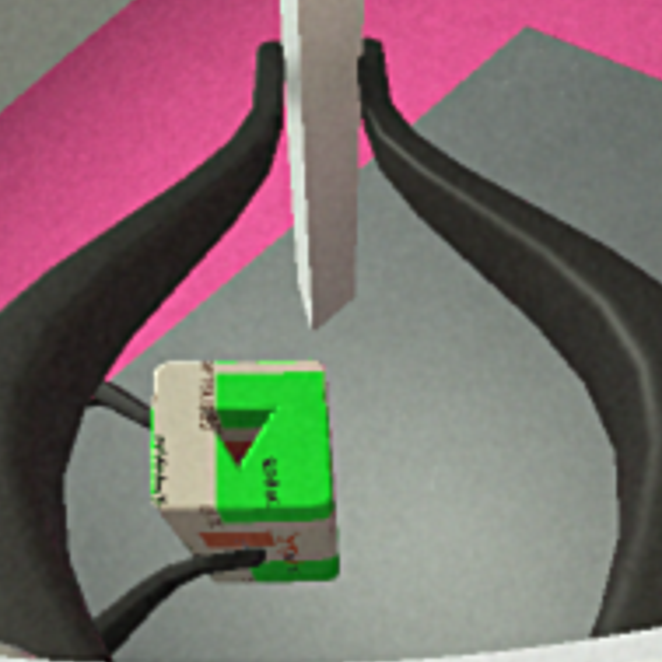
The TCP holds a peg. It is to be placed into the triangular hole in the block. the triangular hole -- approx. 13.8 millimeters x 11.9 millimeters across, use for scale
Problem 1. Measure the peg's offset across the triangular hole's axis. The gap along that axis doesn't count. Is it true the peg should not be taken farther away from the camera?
Yes
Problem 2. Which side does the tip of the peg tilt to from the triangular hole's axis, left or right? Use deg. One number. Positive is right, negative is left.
-1
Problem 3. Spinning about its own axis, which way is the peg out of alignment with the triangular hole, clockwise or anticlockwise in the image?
It's out clockwise.
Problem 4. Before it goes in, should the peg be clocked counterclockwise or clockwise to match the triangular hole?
counterclockwise
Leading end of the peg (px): (322, 305)
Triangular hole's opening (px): (238, 428)
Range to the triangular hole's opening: 18.4 cm
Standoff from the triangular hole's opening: 10.8 mm
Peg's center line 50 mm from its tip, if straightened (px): (312, 150)
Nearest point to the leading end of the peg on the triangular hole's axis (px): (231, 408)
